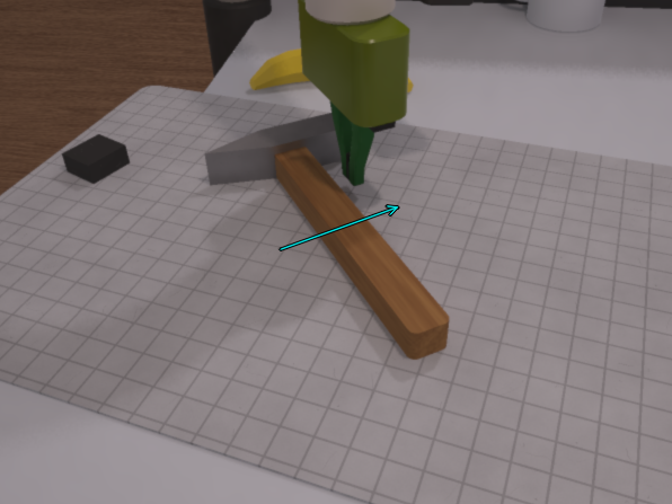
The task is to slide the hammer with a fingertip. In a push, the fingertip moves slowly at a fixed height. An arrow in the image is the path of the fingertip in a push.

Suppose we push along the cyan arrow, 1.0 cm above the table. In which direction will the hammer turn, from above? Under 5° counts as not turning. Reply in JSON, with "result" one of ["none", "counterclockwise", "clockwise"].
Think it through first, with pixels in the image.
The push goes from (280, 249) to (397, 207).
In the image, it goes mostly right.
The center of mass is at (294, 157). Projected to the push's height, it's at (294, 162).
The push's line passes below the center of mass.
Pushing right, below the center of mass, turns it counterclockwise.
Answer: {"result": "counterclockwise"}
